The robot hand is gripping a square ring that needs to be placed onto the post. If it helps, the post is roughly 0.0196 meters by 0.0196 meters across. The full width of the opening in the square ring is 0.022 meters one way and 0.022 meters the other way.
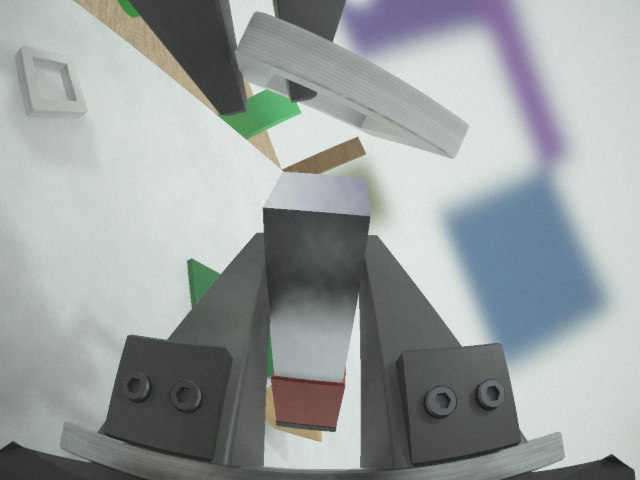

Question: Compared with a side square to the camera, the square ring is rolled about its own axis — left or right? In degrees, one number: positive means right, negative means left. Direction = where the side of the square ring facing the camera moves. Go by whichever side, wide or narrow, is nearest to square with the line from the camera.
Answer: 13

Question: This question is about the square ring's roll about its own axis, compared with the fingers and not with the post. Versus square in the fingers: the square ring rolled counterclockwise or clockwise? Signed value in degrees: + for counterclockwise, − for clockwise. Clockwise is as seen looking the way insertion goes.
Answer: 7

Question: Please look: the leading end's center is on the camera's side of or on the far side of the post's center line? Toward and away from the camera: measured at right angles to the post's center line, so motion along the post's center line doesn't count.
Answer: camera's side

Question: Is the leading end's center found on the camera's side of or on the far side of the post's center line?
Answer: camera's side

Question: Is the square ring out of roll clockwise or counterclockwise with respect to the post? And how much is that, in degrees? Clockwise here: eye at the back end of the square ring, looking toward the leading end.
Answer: 16° counterclockwise

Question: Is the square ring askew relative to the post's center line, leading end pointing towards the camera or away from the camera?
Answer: towards

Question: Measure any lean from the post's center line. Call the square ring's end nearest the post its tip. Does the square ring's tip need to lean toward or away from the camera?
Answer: It needs to lean away from the camera.

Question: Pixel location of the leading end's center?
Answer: (328, 106)

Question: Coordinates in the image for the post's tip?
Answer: (320, 190)

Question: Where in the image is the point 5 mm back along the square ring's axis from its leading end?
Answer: (340, 81)

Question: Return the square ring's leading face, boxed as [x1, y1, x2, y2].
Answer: [233, 51, 458, 161]

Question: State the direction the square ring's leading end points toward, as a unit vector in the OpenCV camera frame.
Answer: [-0.40, 0.87, 0.29]

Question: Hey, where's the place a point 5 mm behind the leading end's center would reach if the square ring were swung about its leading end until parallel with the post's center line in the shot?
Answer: (330, 78)

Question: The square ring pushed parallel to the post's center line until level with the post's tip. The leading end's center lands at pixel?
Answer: (322, 202)

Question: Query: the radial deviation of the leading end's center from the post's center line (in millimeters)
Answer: 5.6

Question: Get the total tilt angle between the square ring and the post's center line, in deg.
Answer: 24
